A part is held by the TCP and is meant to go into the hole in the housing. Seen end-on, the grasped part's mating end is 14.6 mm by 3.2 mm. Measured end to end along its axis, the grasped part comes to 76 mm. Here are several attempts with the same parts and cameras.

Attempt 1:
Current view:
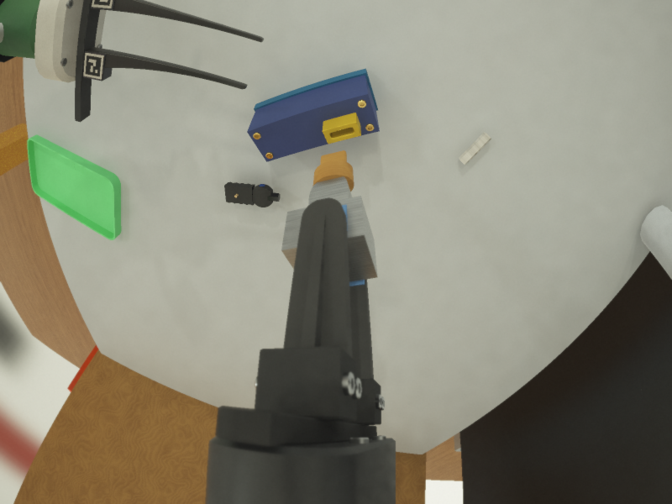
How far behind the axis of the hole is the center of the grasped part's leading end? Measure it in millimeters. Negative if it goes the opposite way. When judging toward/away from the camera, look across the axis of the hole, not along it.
-5
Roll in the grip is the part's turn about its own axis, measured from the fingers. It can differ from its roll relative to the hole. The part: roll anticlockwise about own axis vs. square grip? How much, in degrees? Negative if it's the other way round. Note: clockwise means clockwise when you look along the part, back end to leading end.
0
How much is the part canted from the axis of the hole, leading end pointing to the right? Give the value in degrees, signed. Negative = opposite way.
-1
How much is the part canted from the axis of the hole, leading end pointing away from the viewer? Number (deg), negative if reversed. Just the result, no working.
+6
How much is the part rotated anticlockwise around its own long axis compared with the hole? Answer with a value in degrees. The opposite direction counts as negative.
-3
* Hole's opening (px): (341, 133)
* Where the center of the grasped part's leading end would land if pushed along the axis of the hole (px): (334, 127)
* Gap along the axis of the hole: 29 mm

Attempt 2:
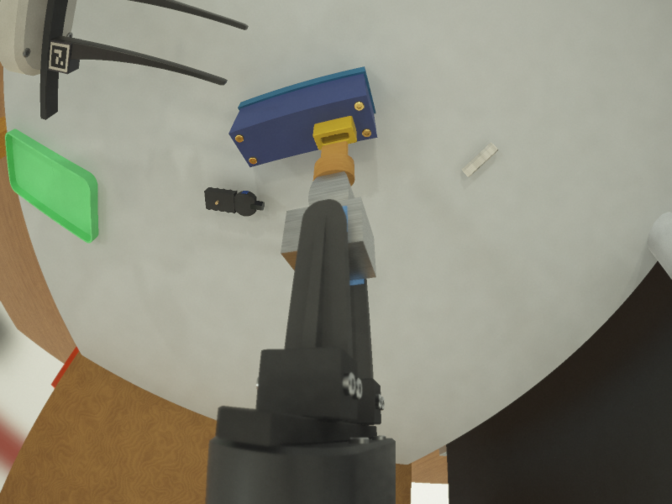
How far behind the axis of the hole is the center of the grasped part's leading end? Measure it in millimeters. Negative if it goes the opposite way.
0
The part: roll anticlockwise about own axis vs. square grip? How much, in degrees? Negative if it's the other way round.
0
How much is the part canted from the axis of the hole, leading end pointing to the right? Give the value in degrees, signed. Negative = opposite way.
0
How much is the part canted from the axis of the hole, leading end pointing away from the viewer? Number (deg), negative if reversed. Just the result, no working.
0
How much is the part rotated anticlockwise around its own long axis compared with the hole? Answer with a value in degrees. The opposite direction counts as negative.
0
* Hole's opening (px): (335, 138)
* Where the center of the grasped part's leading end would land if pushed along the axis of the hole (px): (335, 138)
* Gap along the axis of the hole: 6 mm

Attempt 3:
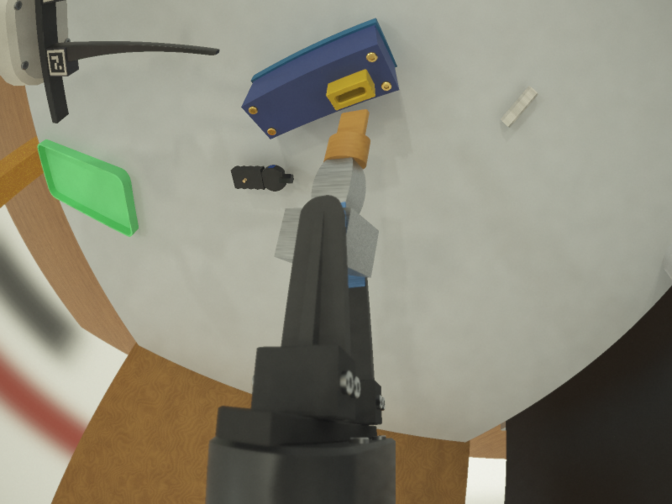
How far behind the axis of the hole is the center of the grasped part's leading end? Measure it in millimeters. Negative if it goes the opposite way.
+2
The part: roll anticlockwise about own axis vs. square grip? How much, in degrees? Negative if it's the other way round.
+8
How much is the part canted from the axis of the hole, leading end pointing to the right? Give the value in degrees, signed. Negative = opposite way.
+8
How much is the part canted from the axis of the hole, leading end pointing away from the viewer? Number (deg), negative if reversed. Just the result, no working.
-18
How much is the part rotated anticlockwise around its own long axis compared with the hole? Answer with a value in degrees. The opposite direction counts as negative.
0
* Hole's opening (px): (350, 95)
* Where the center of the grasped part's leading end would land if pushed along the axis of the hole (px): (355, 98)
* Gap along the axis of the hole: 13 mm

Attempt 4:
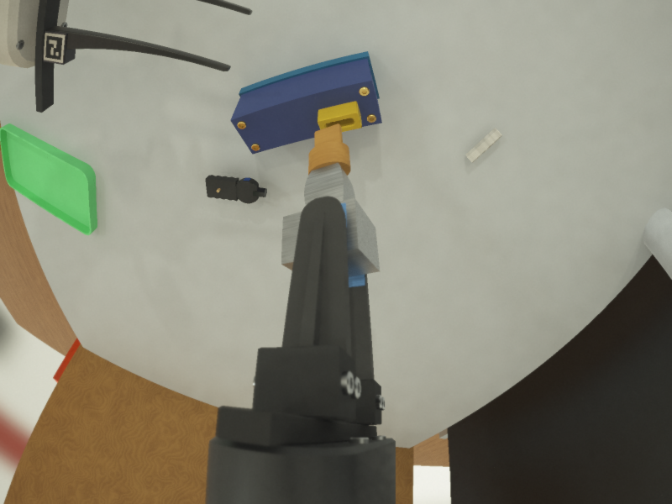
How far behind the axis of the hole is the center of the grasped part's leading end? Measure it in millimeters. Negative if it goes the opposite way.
-4
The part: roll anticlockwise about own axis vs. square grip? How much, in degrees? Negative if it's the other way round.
+7
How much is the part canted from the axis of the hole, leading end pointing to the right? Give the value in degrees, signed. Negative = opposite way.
-2
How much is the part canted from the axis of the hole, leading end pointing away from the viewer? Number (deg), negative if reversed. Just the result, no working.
-7
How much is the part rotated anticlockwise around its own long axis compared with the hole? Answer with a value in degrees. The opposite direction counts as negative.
+7
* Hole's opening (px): (339, 124)
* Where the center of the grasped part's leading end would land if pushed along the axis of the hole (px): (328, 118)
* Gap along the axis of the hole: 10 mm

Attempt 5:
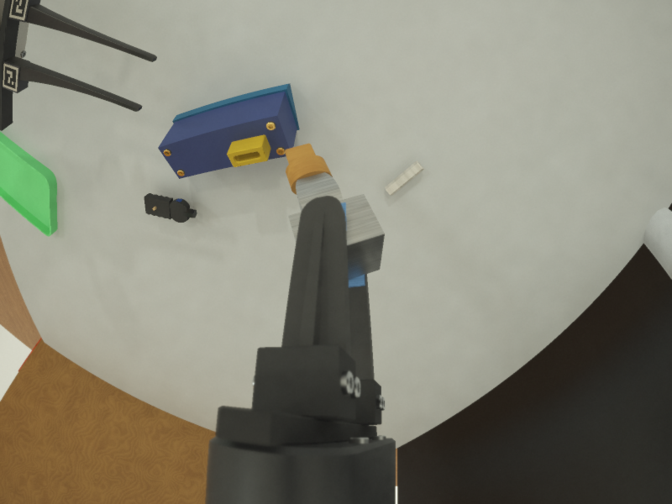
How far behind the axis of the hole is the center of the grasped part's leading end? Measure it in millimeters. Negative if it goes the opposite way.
-20
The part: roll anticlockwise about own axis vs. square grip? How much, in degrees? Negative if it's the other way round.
-12
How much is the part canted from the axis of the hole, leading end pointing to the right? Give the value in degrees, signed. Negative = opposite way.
-18
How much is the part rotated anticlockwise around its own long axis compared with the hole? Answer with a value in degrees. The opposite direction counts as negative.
-7
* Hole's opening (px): (247, 157)
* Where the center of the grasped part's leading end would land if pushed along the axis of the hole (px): (298, 142)
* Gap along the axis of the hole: 6 mm

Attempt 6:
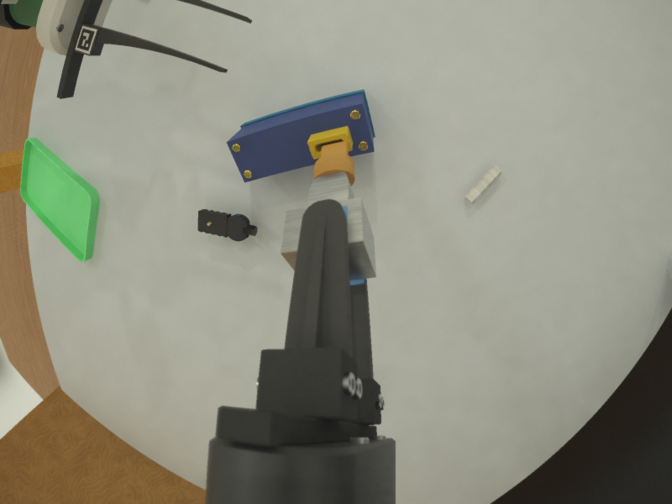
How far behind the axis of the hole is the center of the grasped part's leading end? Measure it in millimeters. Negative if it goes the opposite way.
-2
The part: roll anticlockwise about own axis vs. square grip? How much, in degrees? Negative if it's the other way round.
0
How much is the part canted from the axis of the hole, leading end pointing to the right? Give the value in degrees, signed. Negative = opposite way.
-7
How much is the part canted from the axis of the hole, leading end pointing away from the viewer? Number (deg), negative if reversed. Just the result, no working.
-15
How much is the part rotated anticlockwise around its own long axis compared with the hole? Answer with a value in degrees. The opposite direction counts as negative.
0
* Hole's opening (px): (329, 146)
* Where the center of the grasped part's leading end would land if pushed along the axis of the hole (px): (334, 144)
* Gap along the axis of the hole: 1 mm

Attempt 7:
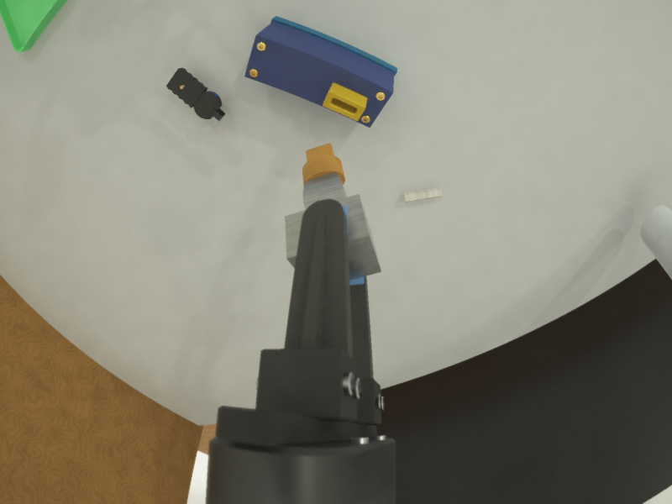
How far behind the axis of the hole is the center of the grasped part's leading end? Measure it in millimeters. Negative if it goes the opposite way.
+15
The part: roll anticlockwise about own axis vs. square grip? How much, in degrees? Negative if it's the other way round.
0
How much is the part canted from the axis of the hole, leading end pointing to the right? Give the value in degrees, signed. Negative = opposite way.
-16
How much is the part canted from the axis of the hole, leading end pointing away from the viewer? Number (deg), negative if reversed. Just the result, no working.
+7
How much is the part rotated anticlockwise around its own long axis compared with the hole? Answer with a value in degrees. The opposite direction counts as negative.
+39
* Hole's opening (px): (343, 106)
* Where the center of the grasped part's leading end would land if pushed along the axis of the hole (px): (327, 123)
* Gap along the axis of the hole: 25 mm

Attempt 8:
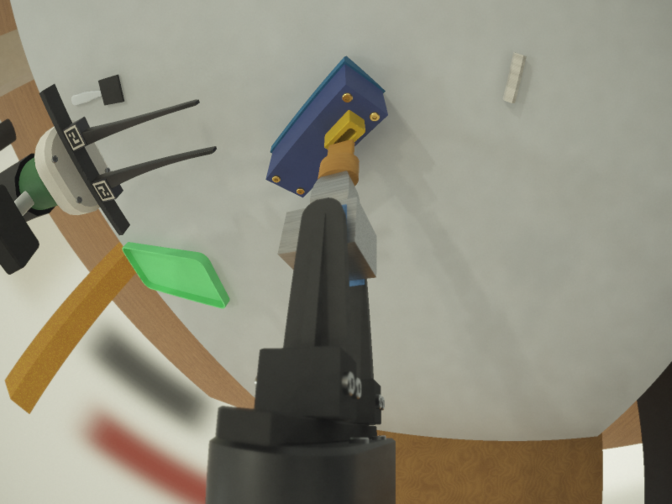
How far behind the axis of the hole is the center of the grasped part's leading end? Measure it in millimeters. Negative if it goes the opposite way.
+2
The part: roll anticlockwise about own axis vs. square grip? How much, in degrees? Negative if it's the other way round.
+6
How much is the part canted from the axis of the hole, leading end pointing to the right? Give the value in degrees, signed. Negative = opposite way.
+4
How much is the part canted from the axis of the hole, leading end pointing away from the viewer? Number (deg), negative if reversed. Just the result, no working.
-1
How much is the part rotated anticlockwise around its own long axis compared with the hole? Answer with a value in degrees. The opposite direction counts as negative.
-30
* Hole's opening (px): (344, 139)
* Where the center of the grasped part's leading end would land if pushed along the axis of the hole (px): (341, 142)
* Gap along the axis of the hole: 2 mm
